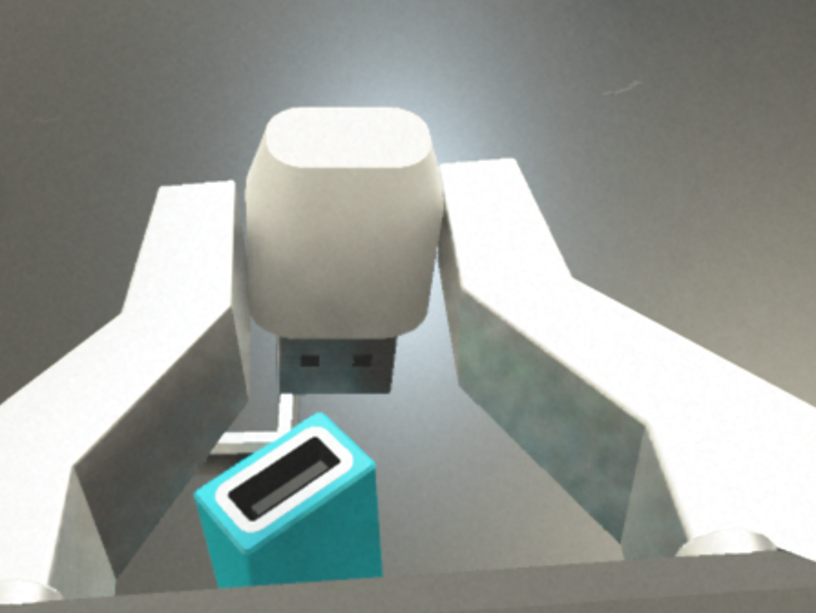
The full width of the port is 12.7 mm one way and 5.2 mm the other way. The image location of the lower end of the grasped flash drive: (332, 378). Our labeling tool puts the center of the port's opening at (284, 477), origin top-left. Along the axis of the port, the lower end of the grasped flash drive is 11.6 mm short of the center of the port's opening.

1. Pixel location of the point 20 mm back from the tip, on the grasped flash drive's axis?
(341, 243)
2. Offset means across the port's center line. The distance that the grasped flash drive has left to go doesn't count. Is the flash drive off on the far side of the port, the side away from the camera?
Yes
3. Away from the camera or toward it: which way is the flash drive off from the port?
away
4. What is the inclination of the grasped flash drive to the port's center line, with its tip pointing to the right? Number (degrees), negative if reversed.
-5.9
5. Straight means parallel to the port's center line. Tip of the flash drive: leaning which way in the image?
Left
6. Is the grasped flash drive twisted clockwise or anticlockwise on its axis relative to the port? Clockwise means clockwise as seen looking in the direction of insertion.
Clockwise
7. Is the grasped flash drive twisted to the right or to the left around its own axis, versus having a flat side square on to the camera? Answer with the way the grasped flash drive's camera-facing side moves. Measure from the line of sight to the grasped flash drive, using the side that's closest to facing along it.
Right
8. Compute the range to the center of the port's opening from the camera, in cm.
12.4 cm
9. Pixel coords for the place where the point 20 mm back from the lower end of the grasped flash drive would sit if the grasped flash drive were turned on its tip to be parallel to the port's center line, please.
(318, 237)
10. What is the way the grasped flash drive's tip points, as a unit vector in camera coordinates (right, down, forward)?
[-0.03, 0.70, 0.71]
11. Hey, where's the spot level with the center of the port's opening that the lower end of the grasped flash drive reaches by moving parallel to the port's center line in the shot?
(340, 446)
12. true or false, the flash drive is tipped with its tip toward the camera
false
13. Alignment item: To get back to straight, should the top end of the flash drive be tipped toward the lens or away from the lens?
The top end should be tipped 3.2° away from the lens.
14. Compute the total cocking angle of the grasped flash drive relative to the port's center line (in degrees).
6.7
